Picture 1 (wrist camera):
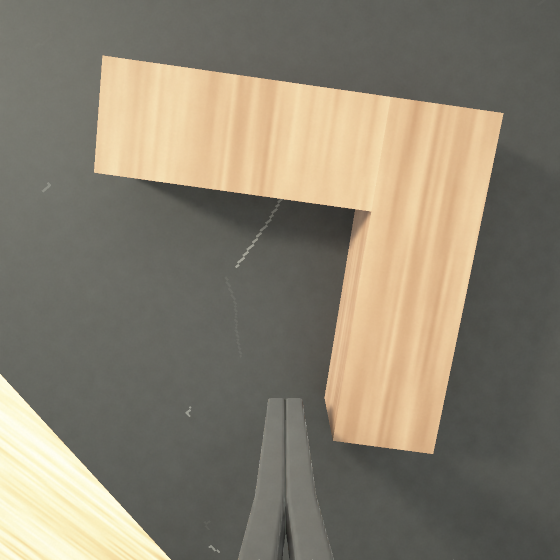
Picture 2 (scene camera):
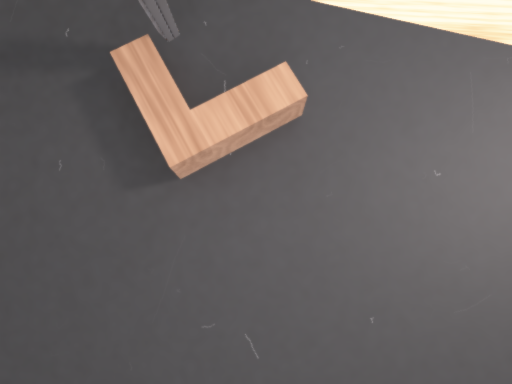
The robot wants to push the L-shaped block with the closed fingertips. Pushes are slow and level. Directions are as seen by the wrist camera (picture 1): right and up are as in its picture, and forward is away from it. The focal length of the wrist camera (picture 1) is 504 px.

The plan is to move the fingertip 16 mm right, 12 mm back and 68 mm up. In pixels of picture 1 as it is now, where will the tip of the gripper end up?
(351, 145)

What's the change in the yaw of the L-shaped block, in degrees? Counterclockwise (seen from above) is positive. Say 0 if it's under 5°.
0

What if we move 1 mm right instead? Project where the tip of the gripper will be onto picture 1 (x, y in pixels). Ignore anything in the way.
(288, 419)

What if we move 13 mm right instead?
(336, 419)

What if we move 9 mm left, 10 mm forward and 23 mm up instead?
(251, 326)

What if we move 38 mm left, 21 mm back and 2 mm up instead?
(111, 435)
